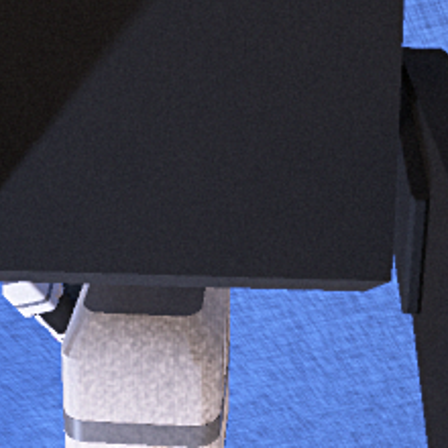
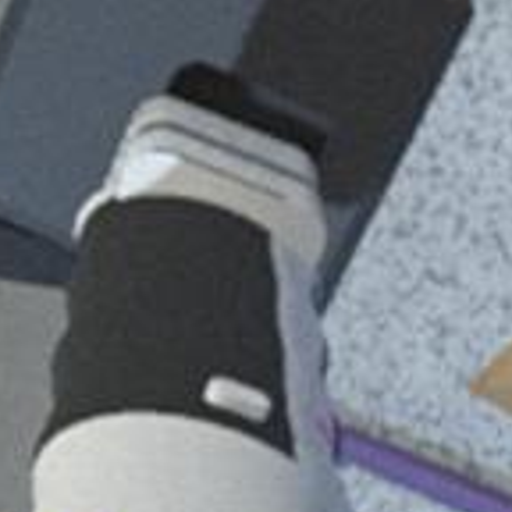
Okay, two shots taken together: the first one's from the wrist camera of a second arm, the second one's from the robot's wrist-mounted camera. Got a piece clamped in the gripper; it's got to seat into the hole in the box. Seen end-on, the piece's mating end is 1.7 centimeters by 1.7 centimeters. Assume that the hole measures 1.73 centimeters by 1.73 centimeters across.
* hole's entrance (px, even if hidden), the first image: (155, 182)
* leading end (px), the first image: (149, 280)
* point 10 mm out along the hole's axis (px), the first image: (154, 267)
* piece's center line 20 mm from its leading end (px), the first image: (151, 432)
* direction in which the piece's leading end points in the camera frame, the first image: [0.02, -0.96, -0.28]
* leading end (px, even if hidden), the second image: (199, 195)
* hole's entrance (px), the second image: (228, 170)
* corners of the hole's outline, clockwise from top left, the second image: (183, 50), (348, 128), (272, 284), (111, 210)
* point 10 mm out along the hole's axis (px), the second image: (219, 197)
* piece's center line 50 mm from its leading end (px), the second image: (197, 423)
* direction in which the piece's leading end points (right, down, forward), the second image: [-0.05, -0.40, 0.91]
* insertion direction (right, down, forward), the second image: [0.05, -0.36, 0.93]
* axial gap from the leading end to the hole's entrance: 10.6 mm
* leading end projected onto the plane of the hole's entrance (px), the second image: (210, 165)
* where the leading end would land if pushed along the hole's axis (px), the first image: (149, 188)
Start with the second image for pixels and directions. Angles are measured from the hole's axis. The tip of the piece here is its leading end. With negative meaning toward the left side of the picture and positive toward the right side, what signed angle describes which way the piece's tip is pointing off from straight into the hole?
-5.9°
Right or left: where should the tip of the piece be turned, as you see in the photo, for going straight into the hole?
right
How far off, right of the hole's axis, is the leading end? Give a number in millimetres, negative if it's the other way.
-1.8
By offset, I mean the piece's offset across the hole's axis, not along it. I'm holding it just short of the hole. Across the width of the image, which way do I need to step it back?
To the right.
